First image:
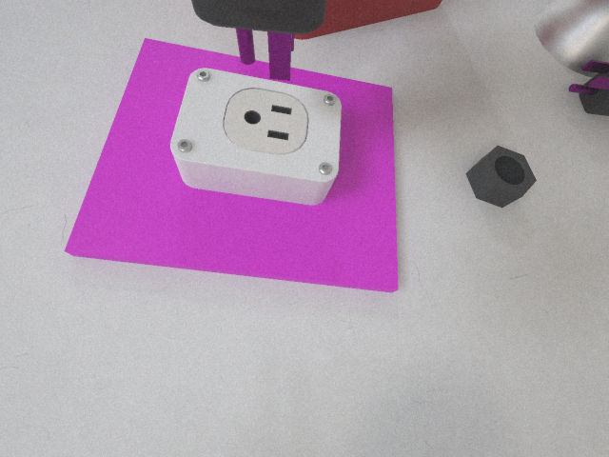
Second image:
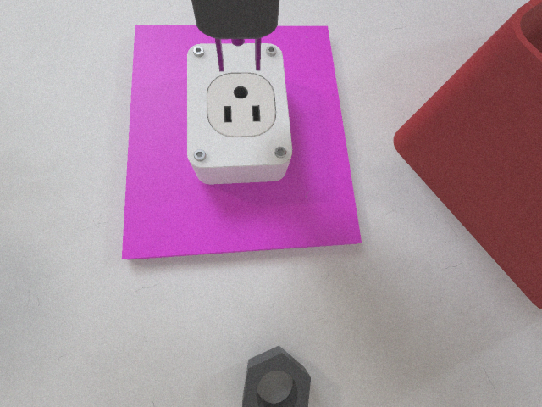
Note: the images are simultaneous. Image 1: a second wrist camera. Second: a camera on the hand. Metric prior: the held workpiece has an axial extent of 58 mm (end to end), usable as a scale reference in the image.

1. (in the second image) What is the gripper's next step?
Tilt the held workpiece's back end 6° toward the viewer, pivoting on its leading end. Move the held workpiece 2 mm toward the viewer. Then guide it straight in.
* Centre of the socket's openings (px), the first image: (267, 119)
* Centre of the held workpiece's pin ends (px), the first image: (266, 62)
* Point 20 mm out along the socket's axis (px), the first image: (270, 80)
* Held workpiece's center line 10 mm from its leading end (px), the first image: (264, 33)
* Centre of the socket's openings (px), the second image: (241, 103)
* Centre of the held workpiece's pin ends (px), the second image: (238, 54)
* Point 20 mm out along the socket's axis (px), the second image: (239, 72)
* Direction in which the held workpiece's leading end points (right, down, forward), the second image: [-0.06, 0.36, 0.93]
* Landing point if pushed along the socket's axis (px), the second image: (241, 100)
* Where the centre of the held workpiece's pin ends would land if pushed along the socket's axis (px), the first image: (262, 119)
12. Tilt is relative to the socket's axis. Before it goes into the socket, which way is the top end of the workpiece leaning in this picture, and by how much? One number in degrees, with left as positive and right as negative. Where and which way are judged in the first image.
6°
